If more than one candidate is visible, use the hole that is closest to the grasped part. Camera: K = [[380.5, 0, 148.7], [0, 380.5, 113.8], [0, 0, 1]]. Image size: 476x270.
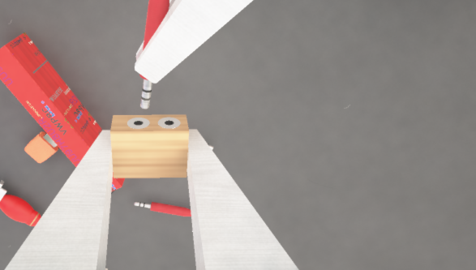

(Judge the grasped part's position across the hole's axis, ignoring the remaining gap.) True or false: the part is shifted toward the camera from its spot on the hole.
True
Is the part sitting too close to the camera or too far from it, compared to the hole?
Too close
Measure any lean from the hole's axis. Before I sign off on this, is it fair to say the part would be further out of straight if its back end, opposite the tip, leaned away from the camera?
No
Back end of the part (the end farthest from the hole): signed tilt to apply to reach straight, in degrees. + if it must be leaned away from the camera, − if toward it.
5°
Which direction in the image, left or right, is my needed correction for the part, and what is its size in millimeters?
Left, 2.6 mm
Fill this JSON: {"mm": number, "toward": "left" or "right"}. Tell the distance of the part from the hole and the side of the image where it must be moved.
{"mm": 2.6, "toward": "left"}
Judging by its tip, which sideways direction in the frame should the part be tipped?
Right
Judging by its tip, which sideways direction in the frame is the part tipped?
Left
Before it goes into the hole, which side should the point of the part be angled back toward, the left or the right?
It should be angled back toward the right.
